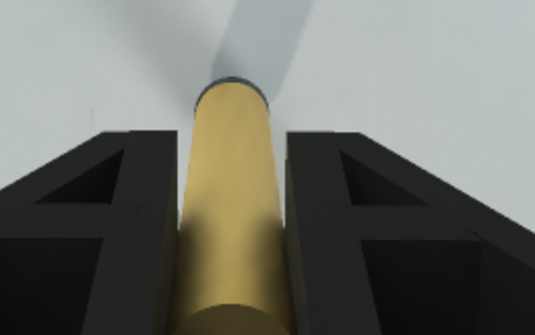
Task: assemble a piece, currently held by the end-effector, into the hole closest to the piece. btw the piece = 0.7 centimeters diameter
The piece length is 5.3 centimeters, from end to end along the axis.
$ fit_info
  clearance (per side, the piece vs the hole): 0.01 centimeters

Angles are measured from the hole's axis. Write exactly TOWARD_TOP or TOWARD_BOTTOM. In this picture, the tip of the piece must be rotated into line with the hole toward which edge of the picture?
TOWARD_BOTTOM
